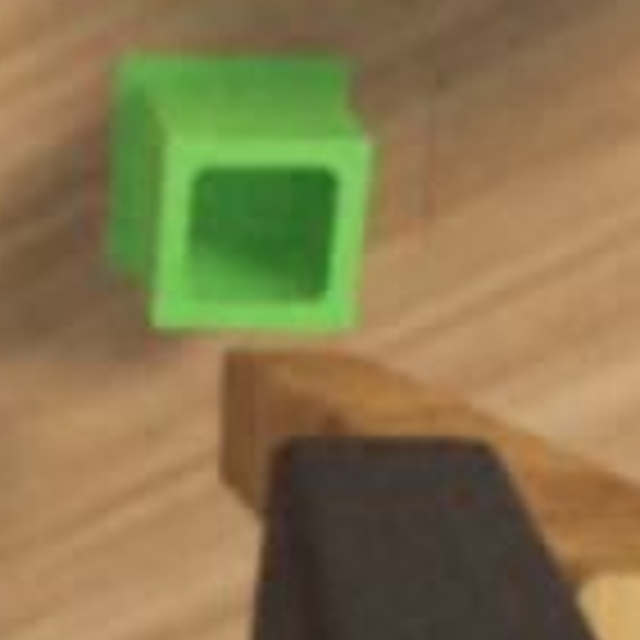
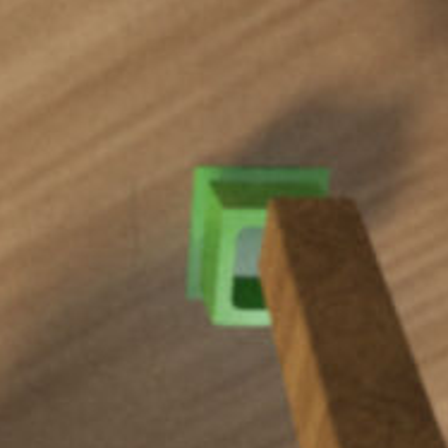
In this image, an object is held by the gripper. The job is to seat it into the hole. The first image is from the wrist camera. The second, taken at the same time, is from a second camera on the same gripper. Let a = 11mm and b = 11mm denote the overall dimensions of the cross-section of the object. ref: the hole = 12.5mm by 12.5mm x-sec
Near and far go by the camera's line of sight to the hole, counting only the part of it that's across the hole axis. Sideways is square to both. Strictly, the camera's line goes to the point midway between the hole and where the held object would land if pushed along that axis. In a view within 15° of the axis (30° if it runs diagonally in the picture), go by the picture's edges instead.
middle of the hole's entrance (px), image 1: (260, 235)
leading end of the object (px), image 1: (289, 418)
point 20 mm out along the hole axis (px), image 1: (307, 327)
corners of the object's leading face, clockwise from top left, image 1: (222, 347), (362, 350), (357, 488), (217, 485)
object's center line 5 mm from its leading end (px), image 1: (302, 427)
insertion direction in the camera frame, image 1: [0.01, -0.38, 0.93]
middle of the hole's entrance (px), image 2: (276, 269)
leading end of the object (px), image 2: (305, 235)
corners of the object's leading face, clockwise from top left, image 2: (270, 196), (358, 197), (339, 272), (256, 272)
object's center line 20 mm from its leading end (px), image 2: (334, 331)
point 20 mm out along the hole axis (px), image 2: (303, 314)
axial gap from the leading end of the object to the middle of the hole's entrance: 16.5 mm
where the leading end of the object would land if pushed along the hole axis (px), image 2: (282, 204)
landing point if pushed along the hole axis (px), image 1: (253, 336)
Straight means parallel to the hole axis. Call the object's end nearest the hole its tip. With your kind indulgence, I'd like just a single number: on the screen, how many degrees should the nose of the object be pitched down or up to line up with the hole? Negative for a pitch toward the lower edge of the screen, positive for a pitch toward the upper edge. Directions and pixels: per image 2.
-17°
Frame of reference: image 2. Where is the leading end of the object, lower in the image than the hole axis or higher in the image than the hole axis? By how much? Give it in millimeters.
9.3 mm higher
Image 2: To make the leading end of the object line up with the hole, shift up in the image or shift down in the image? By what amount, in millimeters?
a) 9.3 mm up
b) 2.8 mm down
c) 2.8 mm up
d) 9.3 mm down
d
